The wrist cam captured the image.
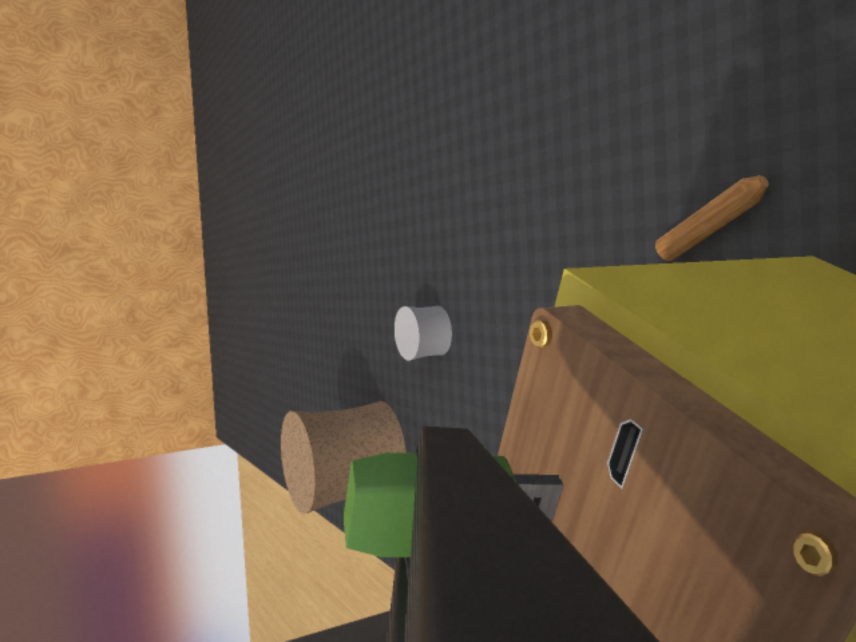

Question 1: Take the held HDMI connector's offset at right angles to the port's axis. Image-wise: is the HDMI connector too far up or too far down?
Too far down
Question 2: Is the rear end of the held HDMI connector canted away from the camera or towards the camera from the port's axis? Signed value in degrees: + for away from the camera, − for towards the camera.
+13
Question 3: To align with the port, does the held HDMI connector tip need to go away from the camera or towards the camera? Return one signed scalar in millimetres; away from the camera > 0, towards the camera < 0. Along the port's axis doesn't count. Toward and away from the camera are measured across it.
+7.5
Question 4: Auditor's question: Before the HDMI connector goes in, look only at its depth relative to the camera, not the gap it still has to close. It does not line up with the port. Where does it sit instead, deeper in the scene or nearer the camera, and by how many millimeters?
Nearer the camera, 7.5 mm
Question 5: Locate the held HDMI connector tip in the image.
(551, 507)
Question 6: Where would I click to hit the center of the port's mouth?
(623, 451)
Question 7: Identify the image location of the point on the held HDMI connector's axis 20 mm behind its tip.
(443, 505)
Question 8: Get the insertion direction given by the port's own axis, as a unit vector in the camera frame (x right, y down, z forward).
[0.87, -0.07, 0.48]
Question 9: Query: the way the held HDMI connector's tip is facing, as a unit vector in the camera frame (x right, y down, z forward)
[0.97, 0.07, 0.22]
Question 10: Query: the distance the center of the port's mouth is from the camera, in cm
15.9 cm
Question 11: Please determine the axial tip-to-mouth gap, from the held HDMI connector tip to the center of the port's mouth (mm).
26.8
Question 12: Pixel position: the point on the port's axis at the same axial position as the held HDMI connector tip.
(519, 473)
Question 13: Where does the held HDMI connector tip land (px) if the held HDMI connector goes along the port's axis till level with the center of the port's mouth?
(658, 480)
